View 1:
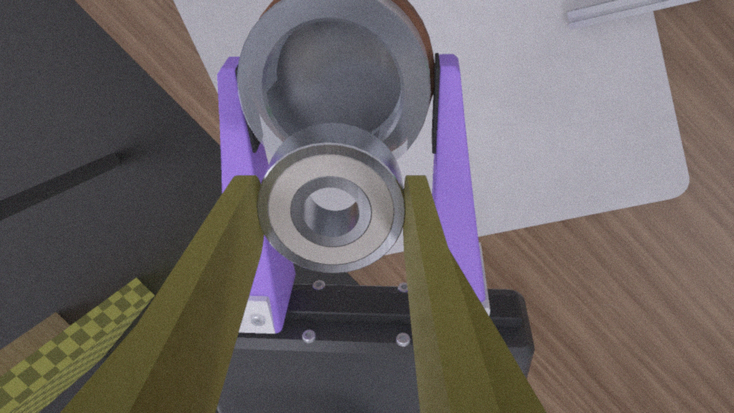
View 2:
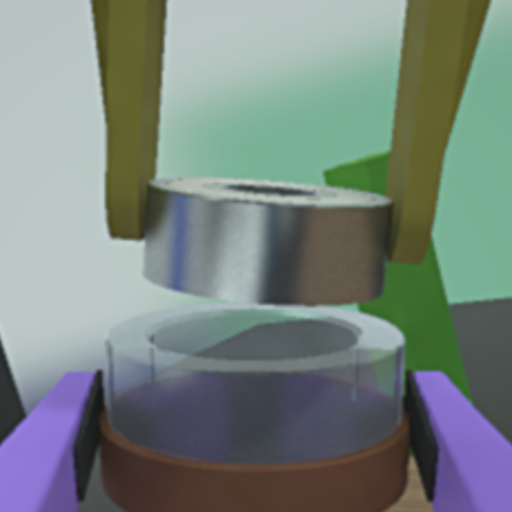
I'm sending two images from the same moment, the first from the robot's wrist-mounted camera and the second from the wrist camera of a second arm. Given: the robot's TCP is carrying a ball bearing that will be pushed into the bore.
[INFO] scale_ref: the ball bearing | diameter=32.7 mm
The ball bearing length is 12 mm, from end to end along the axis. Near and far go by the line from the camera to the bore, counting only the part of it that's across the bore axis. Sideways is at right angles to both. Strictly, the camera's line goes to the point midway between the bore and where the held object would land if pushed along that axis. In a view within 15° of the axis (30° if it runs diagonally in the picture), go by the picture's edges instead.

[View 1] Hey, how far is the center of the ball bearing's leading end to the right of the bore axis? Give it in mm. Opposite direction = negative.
+8.3

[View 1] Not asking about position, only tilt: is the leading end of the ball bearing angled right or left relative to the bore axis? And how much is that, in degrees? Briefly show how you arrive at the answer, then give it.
Leading end at (334, 188)
10 mm back along its center line: (331, 208)
If it were straight, that would be at (328, 208)
The difference has a component of 3.1 px right
At about 4.51 px/mm, that's 3.1 / 4.51 = 0.7 mm
Its tail end leans asin(0.7 / 10) = 4° that way, so its leading end points left
So: 4° left

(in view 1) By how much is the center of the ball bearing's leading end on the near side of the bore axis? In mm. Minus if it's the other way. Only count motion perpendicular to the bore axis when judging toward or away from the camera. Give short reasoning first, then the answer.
View 1: leading end at (334, 188), bore at (332, 93)
View 2: leading end at (263, 280), bore at (254, 332)
Let g be the gap along the axis, d the offset away from view 1's camera, and s the offset to the right in view 1
s ≈ 8.3 mm
In view 1 it looks 19.7 mm out along the axis: 0.32 g + 0.94 d - 0.1 s = 19.7
In view 2 it looks 7.0 mm out along the axis: 0.97 g - 0.22 d - 0.09 s = 7.0
Solving: g = 12.0 mm, d = 17.8 mm
So: -17.8

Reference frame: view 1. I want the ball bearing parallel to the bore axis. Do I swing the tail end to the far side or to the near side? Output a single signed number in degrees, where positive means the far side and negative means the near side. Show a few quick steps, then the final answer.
Leading end at (334, 188)
10 mm back along its center line: (331, 208)
If it were straight, that would be at (328, 208)
The difference has a component of 1.2 px to the near side
At about 3.89 px/mm, that's 1.2 / 3.89 = 0.3 mm
Its tail end leans asin(0.3 / 10) = 2° that way, so its leading end points to the far side
So: +2

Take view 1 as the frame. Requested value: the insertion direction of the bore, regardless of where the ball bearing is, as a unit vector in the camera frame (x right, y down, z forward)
[0.08, -0.48, 0.87]

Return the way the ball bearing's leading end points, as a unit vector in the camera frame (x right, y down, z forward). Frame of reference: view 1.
[0.01, -0.48, 0.88]

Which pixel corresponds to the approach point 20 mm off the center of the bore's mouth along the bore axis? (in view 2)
(254, 205)

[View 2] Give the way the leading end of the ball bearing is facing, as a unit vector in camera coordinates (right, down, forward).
[-0.07, 0.97, 0.25]

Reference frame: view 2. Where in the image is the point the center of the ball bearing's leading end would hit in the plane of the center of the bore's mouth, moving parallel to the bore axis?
(262, 365)

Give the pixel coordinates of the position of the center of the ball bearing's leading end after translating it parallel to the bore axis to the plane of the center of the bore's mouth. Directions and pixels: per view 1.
(340, 167)
